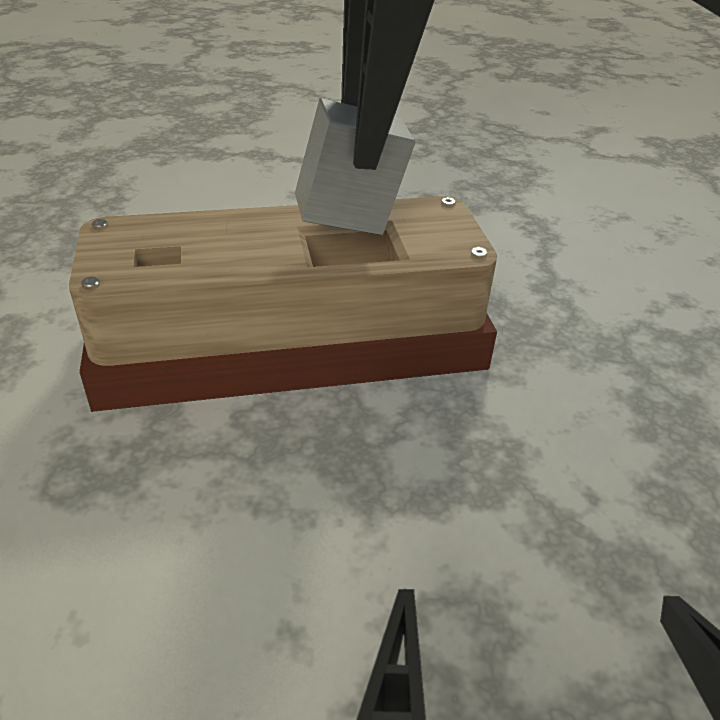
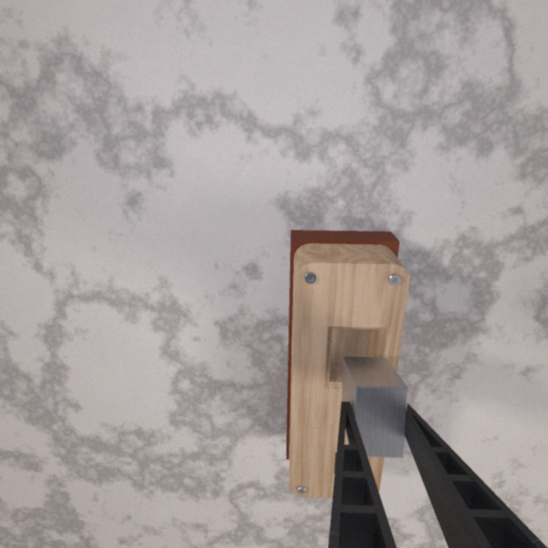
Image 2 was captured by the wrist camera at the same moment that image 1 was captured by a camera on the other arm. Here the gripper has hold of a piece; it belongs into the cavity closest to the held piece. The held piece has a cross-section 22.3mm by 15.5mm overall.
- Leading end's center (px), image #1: (337, 214)
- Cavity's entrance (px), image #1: (351, 242)
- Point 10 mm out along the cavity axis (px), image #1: (353, 211)
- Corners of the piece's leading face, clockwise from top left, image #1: (294, 194), (370, 208), (382, 236), (301, 222)
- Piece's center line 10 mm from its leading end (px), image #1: (348, 181)
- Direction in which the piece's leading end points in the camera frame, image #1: [-0.29, 0.76, 0.58]
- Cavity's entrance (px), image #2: (354, 359)
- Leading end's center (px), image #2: (363, 386)
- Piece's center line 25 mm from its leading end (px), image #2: (378, 419)
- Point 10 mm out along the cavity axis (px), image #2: (358, 375)
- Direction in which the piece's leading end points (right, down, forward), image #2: [0.04, -0.12, 0.99]
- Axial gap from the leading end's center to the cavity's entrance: 1.0 cm
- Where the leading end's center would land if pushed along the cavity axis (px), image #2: (358, 369)
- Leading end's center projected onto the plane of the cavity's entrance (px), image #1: (337, 247)

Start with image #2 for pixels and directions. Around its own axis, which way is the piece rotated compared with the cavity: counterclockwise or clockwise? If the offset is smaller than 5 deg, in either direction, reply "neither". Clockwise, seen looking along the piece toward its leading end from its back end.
neither

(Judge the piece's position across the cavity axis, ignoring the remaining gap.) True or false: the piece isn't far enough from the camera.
False

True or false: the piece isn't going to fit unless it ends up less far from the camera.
True

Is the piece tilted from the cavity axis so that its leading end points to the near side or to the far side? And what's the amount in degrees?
Far side, 14 deg

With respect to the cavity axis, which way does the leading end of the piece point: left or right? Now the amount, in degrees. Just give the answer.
Left, 4 deg

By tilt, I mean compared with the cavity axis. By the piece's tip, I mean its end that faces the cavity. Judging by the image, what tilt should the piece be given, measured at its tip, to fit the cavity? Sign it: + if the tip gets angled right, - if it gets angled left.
4°

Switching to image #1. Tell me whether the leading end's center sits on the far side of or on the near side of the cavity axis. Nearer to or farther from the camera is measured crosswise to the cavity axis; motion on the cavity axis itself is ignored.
Near side

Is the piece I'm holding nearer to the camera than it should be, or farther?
It's nearer than it should be.
